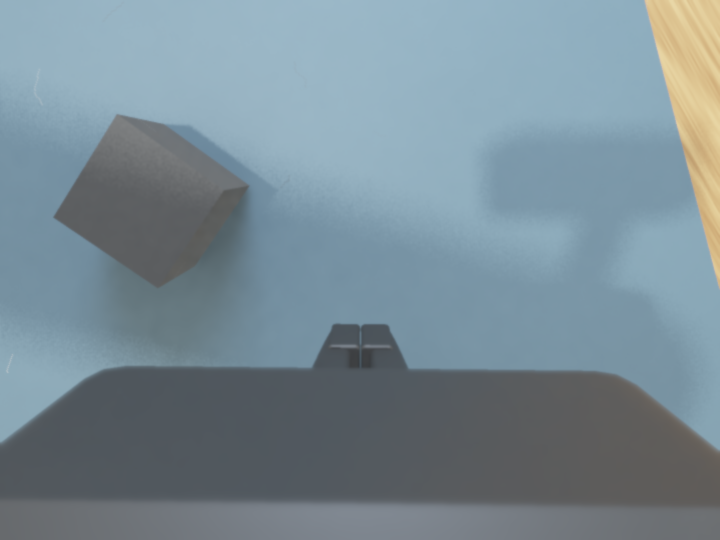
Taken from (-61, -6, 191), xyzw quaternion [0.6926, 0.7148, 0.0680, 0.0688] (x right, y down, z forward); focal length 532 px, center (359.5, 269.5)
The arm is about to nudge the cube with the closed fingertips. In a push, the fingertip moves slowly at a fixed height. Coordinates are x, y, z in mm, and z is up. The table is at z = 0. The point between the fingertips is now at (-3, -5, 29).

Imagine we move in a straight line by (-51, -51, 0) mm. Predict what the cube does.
It slides, and turns counterclockwise by about 35° (seen from above).

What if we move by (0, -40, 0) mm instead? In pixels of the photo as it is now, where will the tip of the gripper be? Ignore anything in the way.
(235, 345)
